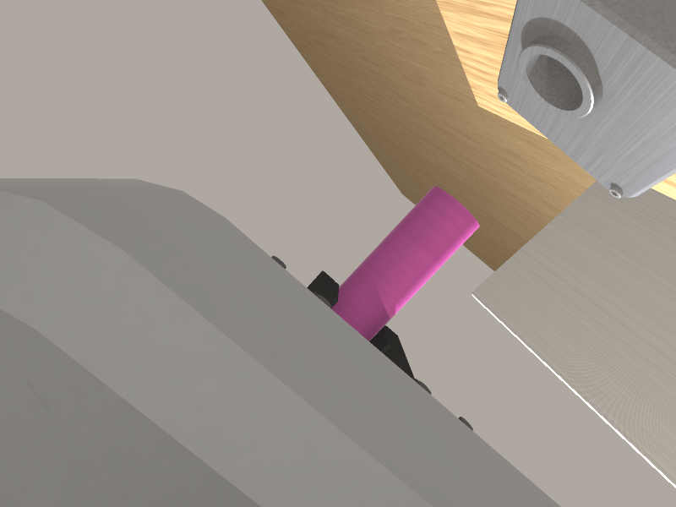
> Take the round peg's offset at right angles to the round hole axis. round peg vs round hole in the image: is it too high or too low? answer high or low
low

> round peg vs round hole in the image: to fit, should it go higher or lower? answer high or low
high

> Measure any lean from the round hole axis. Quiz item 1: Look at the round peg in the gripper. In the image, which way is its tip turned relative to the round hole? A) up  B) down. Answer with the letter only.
A

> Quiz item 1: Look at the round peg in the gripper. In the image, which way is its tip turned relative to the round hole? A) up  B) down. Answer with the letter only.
A

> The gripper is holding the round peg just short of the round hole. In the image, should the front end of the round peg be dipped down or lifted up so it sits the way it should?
down

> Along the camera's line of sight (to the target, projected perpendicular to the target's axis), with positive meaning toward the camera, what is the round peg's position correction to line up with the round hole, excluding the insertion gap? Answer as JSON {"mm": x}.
{"mm": 12.9}

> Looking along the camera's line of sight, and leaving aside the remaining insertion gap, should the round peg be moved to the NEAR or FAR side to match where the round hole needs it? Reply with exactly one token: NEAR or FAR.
NEAR
